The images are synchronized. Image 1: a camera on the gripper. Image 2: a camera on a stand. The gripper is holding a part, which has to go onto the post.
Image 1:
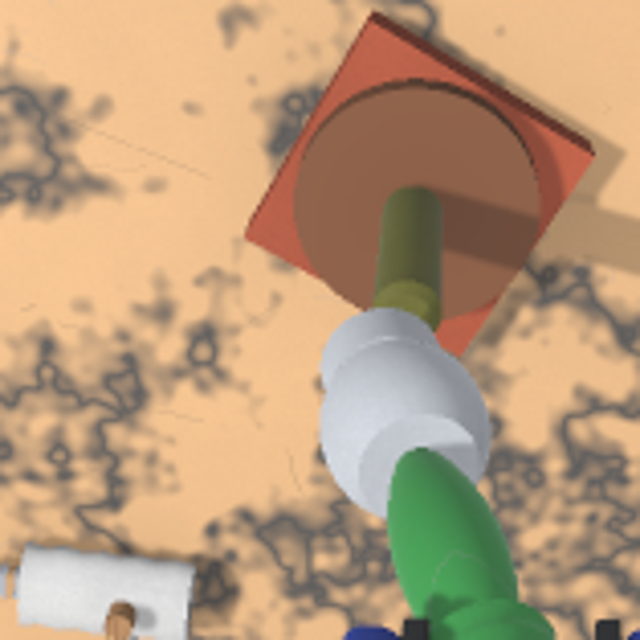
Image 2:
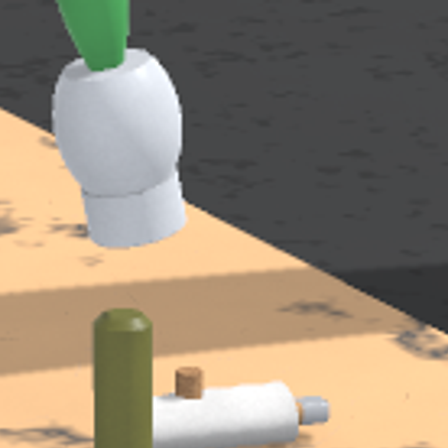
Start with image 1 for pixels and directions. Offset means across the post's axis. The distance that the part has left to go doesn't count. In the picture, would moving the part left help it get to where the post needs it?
No

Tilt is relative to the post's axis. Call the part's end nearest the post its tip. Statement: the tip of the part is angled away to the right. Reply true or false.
false

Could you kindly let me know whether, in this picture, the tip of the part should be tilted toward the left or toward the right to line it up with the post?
The tip should be tilted toward the right.

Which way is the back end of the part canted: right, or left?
It's canted right.
